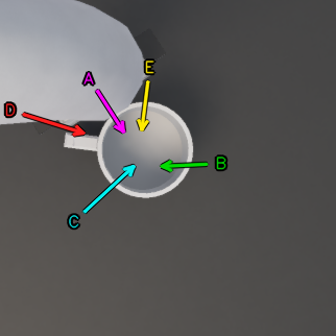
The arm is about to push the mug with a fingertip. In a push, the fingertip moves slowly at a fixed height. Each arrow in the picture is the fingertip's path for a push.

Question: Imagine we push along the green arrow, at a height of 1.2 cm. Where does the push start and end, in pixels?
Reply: From (206, 164) to (162, 166)

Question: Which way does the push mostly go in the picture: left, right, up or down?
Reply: left

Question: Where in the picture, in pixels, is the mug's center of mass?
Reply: (136, 149)

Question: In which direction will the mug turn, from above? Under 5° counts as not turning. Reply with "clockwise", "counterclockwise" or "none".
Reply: clockwise
